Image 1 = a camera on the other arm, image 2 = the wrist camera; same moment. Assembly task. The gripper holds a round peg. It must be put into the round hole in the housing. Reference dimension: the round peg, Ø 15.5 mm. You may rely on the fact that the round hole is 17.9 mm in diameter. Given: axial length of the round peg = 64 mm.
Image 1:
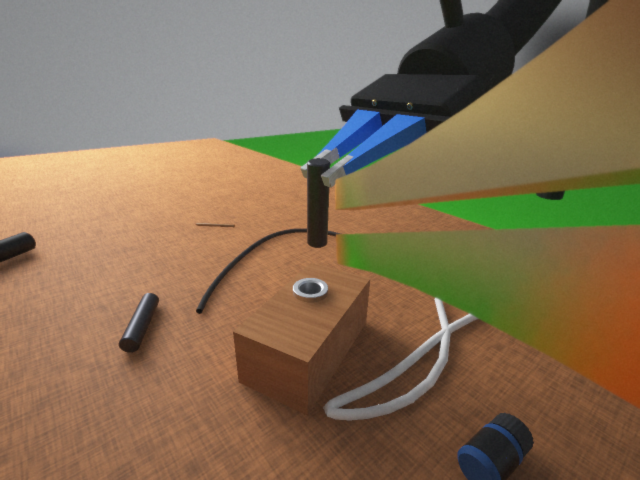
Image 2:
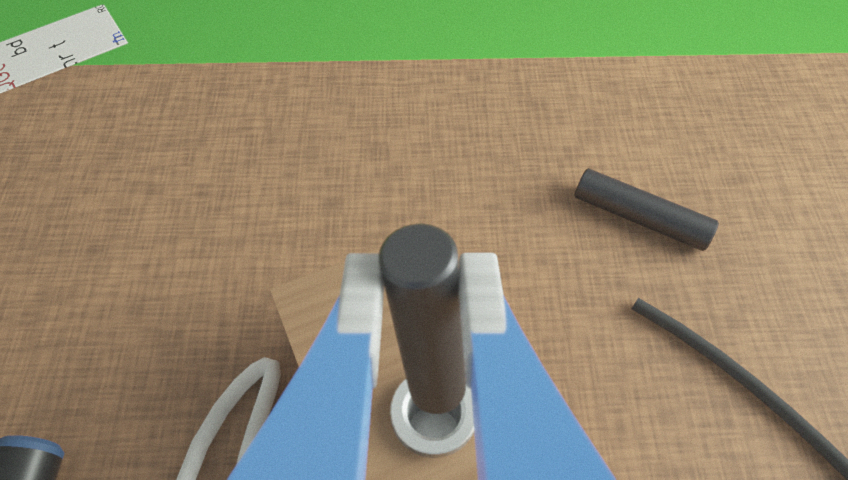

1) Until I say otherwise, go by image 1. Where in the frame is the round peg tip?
(317, 243)
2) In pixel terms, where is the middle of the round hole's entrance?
(310, 287)
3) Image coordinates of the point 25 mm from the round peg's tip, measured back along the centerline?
(317, 213)
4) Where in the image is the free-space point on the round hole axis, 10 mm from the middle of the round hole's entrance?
(310, 276)
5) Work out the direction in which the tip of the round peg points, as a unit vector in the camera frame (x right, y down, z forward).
[-0.02, 0.85, 0.52]
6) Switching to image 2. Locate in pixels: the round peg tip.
(437, 387)
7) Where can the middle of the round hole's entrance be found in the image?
(434, 409)
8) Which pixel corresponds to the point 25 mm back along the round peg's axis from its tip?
(431, 345)
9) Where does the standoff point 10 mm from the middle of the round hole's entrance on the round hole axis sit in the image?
(434, 398)
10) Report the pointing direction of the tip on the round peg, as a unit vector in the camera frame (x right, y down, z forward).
[0.08, 0.59, 0.81]
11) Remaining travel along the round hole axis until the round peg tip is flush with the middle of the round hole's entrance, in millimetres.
36.9 mm
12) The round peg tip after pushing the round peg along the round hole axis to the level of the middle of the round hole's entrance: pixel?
(435, 428)
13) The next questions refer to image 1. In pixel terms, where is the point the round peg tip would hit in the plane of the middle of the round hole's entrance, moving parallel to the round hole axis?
(316, 284)
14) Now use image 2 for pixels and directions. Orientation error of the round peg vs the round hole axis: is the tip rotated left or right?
right
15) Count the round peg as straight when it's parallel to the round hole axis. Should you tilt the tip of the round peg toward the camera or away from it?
away
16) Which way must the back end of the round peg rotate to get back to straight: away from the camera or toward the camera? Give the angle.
Toward the camera, 3°
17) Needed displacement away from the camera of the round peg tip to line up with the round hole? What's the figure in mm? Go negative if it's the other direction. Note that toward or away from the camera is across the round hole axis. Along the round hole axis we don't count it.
6.2
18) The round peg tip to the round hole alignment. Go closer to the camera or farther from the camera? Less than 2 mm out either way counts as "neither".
farther
